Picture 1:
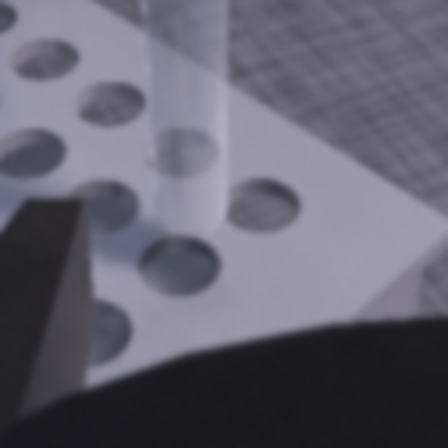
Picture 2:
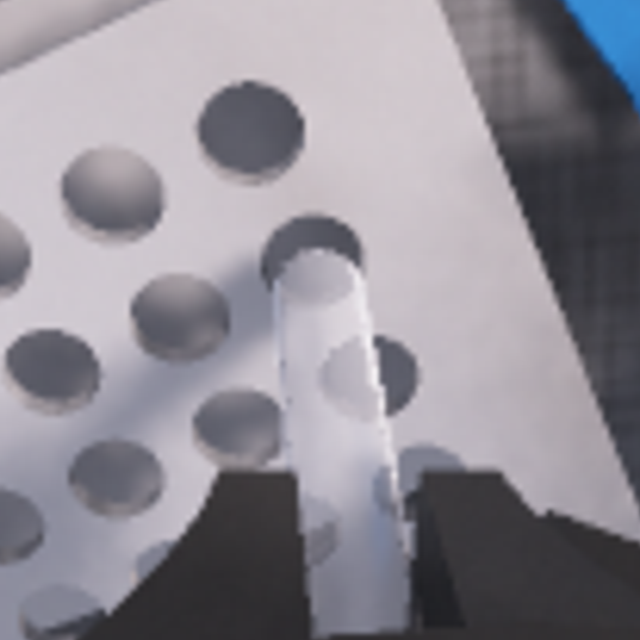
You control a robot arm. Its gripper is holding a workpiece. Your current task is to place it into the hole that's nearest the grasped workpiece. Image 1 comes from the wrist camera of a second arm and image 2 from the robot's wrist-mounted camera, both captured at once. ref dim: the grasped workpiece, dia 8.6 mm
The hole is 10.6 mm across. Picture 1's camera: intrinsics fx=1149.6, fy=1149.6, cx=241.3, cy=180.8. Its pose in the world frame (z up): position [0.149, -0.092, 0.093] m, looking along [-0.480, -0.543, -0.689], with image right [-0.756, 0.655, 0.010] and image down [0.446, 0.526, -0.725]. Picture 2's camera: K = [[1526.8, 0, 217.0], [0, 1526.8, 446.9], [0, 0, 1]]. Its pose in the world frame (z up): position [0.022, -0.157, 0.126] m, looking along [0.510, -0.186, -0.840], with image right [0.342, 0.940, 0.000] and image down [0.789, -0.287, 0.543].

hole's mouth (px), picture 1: [179, 265]
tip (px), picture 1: [190, 214]
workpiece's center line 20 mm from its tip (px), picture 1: [186, 86]
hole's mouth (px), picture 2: [312, 262]
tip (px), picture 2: [317, 286]
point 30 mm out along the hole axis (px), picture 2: [331, 418]
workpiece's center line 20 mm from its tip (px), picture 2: [330, 392]
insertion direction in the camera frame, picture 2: [0.00, -0.54, 0.84]
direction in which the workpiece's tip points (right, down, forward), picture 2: [0.00, -0.54, 0.84]
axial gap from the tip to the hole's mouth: 9 mm
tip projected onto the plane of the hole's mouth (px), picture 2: [313, 247]
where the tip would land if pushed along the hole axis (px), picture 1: [191, 261]
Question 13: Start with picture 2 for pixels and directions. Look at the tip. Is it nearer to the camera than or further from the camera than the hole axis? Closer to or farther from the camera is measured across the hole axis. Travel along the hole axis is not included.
nearer
